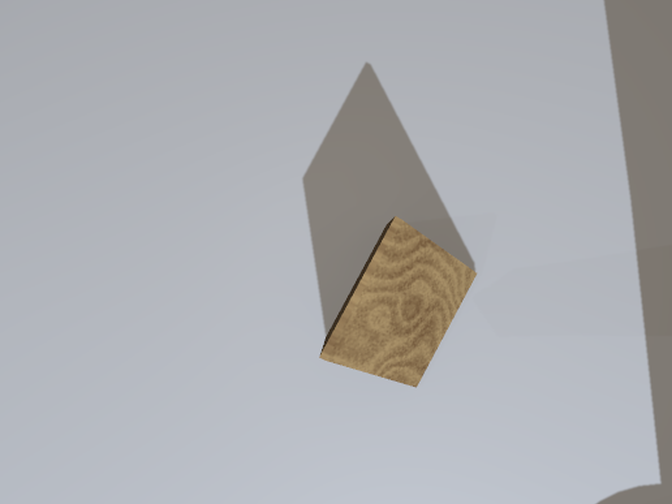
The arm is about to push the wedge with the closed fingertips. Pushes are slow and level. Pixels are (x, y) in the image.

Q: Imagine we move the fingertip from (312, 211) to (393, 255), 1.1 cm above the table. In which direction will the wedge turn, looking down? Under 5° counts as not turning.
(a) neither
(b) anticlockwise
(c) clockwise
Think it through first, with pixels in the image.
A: In the image, it goes mostly right.
The center of mass is at (390, 300).
The push's line passes above the center of mass.
Pushing right, above the center of mass, turns it clockwise.
Answer: c
